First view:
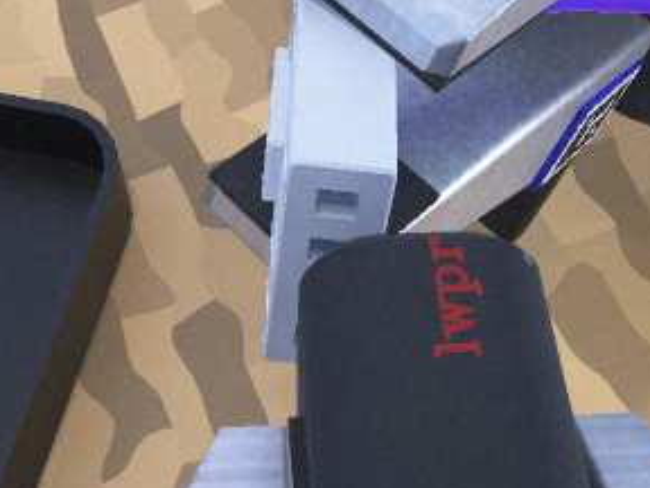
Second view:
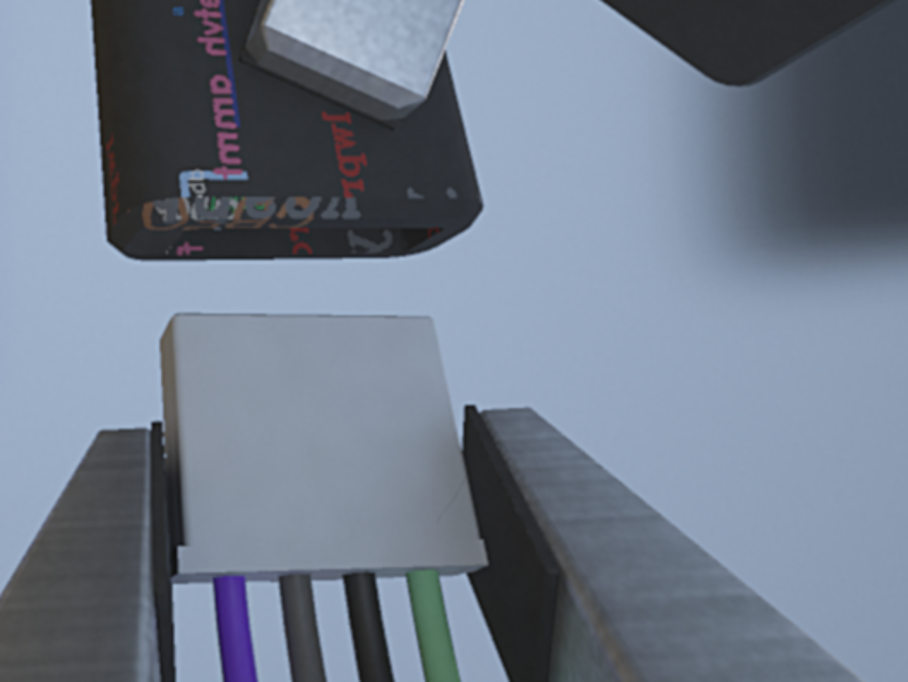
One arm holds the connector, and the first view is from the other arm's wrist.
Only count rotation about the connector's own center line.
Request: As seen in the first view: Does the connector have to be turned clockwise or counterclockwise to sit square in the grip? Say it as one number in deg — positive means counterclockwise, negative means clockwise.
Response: -11

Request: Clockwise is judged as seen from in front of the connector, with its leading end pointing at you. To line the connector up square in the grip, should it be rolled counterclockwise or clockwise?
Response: Clockwise

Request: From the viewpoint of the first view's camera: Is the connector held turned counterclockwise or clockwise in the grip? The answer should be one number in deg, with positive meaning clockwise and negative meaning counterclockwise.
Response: -11

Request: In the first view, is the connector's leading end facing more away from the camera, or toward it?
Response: Toward
